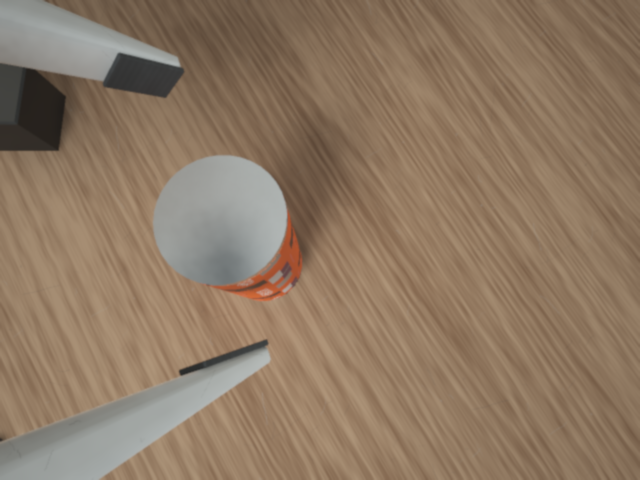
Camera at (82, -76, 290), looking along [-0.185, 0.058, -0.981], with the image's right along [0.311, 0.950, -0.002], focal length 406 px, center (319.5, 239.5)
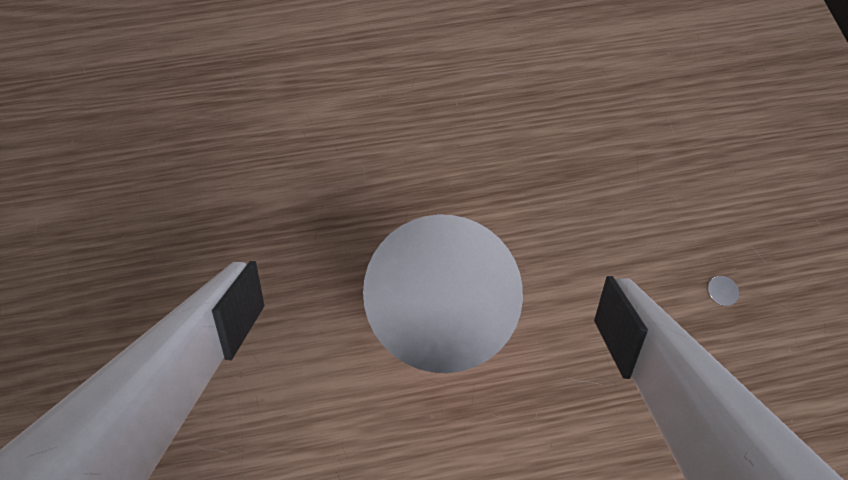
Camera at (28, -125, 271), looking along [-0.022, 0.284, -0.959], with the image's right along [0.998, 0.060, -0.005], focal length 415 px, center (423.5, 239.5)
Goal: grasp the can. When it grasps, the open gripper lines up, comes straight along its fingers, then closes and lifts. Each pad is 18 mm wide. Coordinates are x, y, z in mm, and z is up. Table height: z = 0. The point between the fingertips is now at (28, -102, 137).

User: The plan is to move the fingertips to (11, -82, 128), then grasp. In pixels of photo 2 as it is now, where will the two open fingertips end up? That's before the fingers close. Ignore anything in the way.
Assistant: (234, 230) and (539, 242)

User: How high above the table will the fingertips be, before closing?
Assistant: 128 mm

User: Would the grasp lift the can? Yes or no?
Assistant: Yes

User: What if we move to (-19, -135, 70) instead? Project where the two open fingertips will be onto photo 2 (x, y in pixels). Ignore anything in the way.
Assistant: (203, 374) and (442, 386)

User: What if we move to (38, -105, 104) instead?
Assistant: (316, 305) and (592, 317)
